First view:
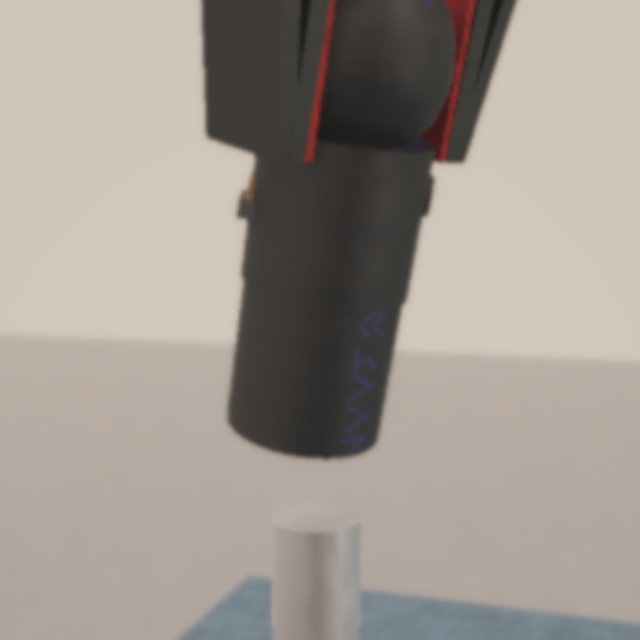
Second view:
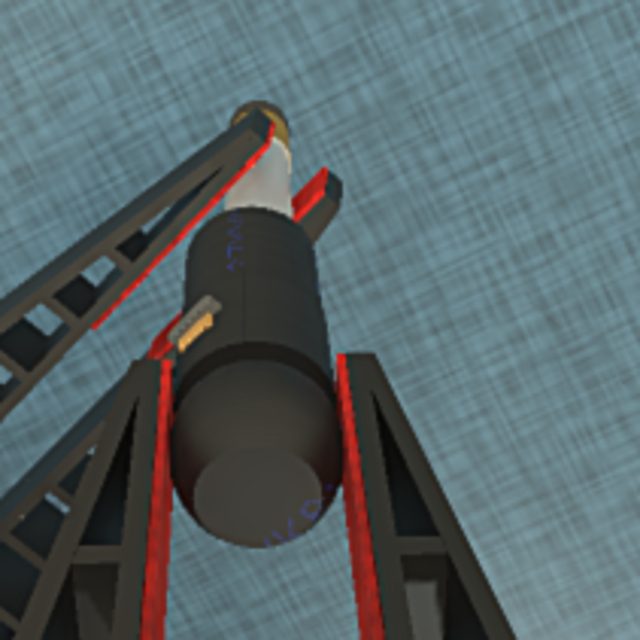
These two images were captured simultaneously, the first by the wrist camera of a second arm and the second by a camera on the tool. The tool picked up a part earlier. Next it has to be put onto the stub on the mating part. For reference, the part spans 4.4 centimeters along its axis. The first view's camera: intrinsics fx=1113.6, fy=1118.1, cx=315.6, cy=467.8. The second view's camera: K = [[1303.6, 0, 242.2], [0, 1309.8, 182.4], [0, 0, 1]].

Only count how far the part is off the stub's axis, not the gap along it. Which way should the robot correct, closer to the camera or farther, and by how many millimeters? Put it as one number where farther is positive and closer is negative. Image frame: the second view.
+1.1 mm
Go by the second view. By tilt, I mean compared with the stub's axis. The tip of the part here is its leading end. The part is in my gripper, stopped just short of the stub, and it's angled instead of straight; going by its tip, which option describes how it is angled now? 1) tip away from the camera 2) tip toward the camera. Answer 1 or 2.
2
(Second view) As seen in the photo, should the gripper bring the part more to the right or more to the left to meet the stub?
It should bring it more to the right.
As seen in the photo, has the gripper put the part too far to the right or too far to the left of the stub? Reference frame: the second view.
It has put it too far to the left.
